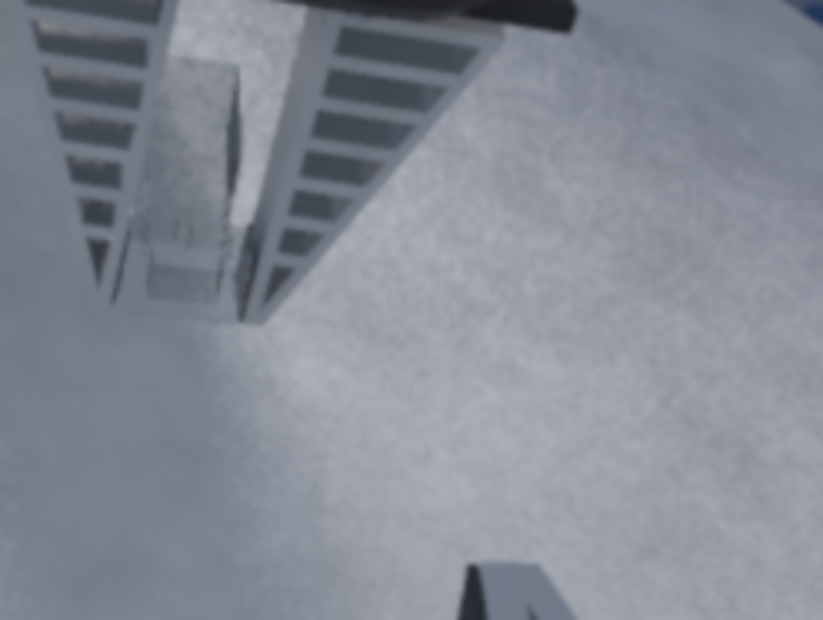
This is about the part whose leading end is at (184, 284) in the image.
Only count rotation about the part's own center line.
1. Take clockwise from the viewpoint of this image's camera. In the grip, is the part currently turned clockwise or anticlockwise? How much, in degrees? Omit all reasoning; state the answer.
Anticlockwise, 3.3 degrees
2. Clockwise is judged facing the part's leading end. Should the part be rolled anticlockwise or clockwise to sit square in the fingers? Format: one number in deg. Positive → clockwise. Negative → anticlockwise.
3.3
